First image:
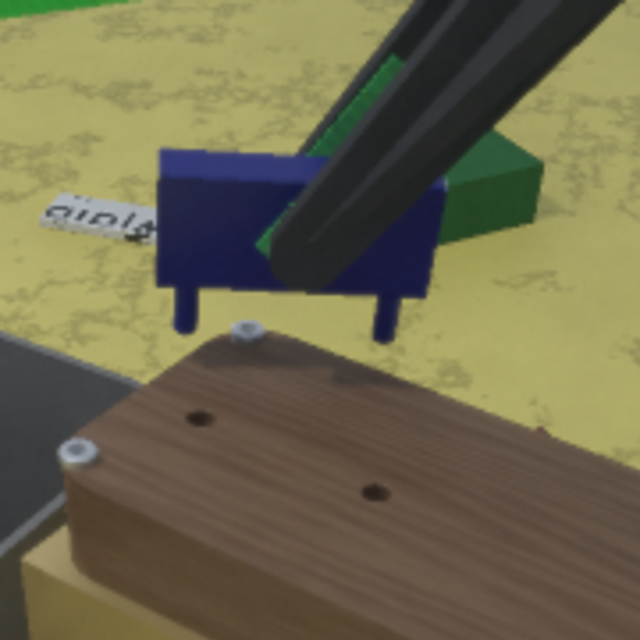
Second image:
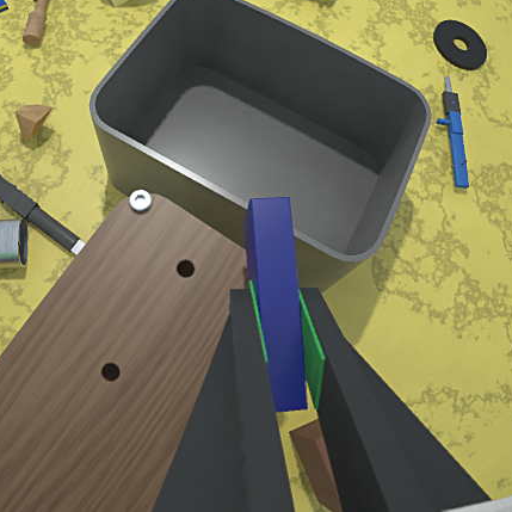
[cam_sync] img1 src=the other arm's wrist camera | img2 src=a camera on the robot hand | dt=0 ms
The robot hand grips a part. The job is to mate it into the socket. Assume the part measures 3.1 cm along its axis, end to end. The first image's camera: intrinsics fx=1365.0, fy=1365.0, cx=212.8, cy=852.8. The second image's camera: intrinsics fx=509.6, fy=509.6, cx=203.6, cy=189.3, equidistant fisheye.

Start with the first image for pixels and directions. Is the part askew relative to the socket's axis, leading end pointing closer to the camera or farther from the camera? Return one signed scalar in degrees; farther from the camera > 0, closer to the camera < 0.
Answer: 3

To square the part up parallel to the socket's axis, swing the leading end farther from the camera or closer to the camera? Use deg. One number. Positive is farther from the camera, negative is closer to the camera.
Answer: -3

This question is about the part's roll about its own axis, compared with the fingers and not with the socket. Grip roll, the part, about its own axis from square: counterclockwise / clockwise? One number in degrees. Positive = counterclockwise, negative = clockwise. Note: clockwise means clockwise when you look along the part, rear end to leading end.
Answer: 3

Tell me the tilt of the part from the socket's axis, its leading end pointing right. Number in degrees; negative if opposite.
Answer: -3

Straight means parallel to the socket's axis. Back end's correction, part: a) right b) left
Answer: b

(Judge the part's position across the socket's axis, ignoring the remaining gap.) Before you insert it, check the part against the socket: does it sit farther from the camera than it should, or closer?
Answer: Farther

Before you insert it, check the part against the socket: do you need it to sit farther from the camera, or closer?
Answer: Closer

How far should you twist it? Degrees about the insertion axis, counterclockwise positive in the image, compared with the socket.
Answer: -37

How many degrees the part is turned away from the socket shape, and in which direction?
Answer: 37° counterclockwise

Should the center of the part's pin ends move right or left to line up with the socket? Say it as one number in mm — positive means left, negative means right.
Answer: -1.5

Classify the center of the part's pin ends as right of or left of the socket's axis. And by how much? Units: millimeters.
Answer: Left, 1.5 mm
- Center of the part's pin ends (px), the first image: [284, 335]
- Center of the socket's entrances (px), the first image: [286, 453]
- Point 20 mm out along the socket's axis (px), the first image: [292, 345]
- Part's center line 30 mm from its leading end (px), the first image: [301, 172]
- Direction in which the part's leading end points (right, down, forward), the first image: [-0.06, 0.60, 0.80]
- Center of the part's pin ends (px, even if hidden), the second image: [263, 315]
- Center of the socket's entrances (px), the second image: [148, 320]
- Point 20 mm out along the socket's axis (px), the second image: [143, 308]
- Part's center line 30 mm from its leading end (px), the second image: [278, 302]
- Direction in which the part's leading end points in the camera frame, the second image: [0.00, 0.34, 0.94]
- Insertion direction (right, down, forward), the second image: [-0.05, 0.39, 0.92]
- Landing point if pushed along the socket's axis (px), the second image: [261, 317]
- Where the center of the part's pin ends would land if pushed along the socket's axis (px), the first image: [283, 355]

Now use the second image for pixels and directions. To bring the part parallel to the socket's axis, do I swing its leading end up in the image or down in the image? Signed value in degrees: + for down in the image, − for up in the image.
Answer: 3

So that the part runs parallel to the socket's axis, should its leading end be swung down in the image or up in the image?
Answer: Down
